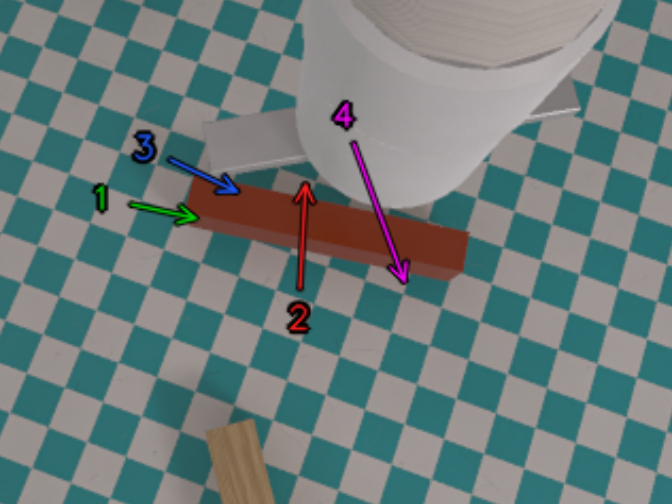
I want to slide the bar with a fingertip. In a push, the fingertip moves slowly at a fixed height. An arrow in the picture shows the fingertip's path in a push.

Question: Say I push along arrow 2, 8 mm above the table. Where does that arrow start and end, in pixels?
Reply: From (300, 288) to (305, 185)

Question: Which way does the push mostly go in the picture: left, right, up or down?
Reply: up

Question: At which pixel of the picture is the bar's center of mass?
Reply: (324, 229)

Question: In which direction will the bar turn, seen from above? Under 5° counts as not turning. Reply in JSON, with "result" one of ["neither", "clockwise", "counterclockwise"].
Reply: {"result": "clockwise"}
